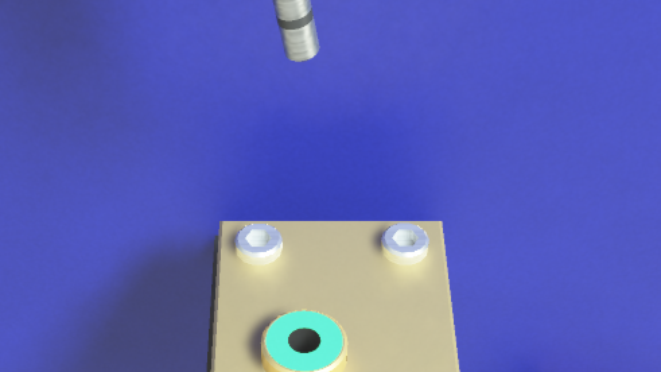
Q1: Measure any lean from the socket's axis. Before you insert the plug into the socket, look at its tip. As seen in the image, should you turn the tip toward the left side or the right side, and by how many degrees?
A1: The left side, 11 degrees
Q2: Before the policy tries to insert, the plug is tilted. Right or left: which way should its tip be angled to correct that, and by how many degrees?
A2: Left, 11 degrees
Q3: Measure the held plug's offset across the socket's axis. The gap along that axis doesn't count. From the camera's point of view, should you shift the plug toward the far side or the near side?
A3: The near side
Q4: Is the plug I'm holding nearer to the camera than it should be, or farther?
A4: It's farther than it should be.
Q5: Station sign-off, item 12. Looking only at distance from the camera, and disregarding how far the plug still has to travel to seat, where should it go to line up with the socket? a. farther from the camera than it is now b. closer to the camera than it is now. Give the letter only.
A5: b
